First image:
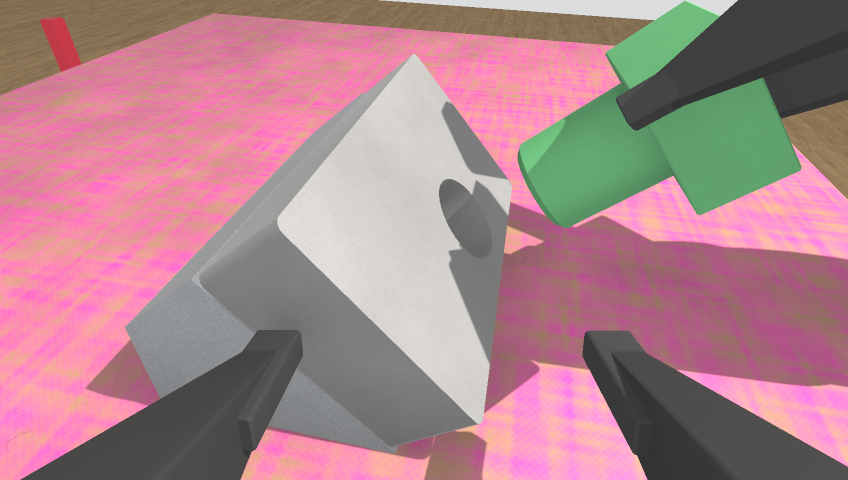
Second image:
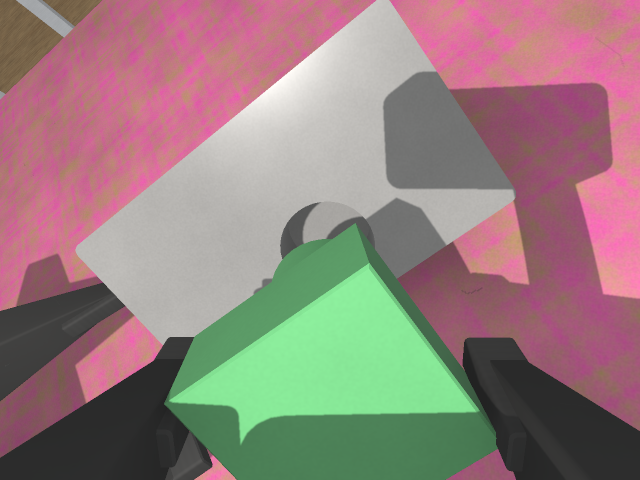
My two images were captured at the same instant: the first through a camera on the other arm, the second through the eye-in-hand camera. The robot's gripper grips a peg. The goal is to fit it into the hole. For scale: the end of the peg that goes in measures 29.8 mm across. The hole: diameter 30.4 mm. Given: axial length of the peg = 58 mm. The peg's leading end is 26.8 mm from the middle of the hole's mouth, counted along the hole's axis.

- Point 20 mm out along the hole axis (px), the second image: (326, 271)

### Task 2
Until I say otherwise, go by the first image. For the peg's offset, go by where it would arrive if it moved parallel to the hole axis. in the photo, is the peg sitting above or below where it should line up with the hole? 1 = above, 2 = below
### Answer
2

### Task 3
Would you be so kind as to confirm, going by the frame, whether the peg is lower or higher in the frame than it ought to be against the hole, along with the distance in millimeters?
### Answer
Lower, 2.6 mm
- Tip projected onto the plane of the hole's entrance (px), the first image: (470, 225)
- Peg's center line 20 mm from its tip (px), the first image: (599, 155)

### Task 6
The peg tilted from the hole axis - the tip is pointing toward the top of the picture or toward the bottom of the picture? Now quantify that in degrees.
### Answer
1° down

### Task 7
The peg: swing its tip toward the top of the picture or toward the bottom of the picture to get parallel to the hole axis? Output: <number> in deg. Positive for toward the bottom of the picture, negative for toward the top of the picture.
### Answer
-1
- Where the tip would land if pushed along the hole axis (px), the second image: (328, 255)
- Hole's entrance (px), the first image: (467, 218)
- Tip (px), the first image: (539, 188)
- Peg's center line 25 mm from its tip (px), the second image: (330, 331)
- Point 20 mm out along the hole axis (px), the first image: (517, 191)
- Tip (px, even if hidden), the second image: (326, 289)
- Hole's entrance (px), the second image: (327, 247)

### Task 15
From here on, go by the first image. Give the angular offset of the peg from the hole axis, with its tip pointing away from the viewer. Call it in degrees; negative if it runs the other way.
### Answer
-3

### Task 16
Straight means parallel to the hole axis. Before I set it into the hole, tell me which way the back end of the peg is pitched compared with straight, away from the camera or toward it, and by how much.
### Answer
Away from the camera by 3°
